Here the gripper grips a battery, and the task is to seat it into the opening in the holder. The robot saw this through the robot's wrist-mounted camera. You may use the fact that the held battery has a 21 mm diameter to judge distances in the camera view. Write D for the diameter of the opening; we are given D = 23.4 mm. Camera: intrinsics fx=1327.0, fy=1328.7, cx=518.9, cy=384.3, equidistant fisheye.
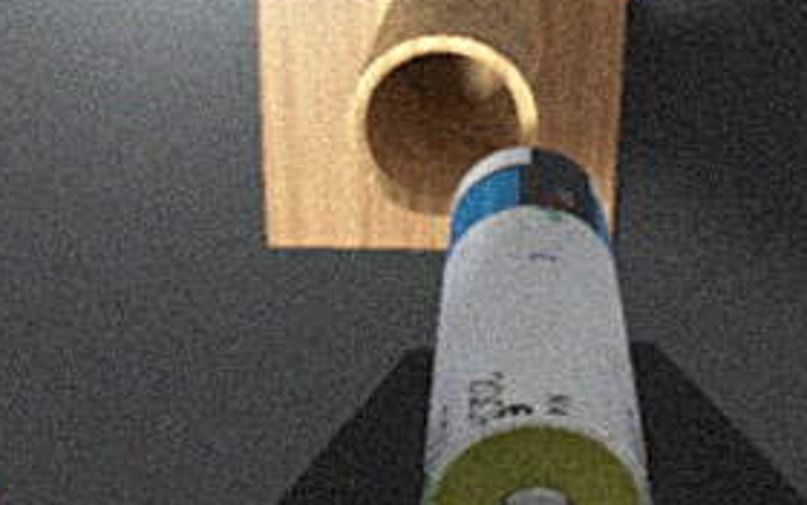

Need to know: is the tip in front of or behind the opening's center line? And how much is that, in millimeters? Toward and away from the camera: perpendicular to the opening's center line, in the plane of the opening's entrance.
5.9 mm behind
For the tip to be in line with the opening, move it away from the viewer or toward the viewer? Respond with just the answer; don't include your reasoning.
Toward
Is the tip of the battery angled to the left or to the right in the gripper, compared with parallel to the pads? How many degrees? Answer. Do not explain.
0°
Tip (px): (528, 218)
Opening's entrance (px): (441, 128)
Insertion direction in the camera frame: [-0.01, -0.49, 0.87]
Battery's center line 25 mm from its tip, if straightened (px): (530, 298)
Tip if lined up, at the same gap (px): (435, 173)
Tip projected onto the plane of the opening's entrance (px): (526, 170)
